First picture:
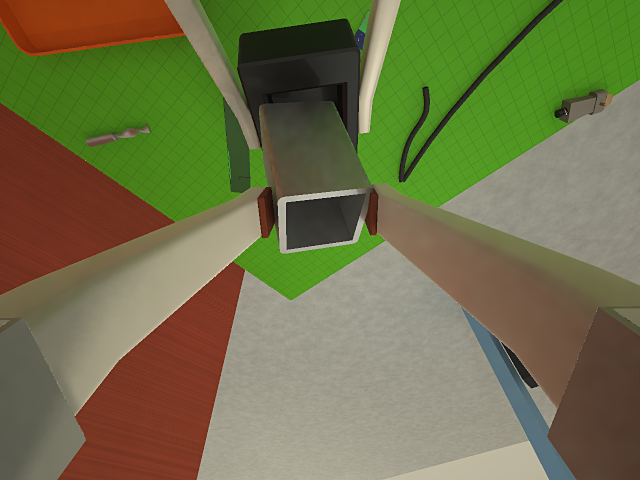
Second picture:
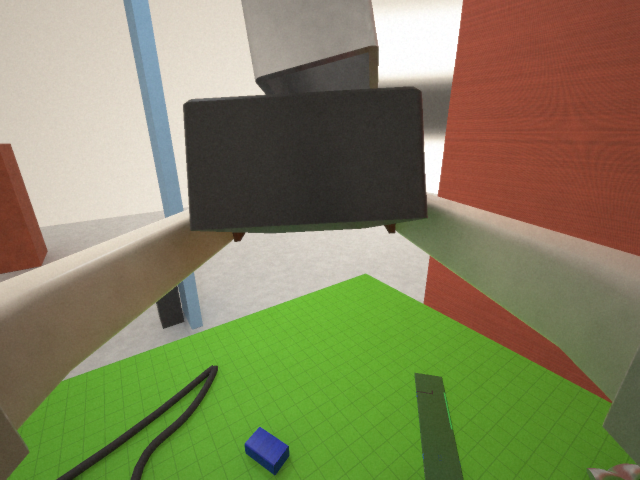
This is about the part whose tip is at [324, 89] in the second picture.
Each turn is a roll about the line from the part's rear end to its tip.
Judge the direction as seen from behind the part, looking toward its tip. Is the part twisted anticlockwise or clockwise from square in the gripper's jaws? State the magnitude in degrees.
Clockwise, 7°
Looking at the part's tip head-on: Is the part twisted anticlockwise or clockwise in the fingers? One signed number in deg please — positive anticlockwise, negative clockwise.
7
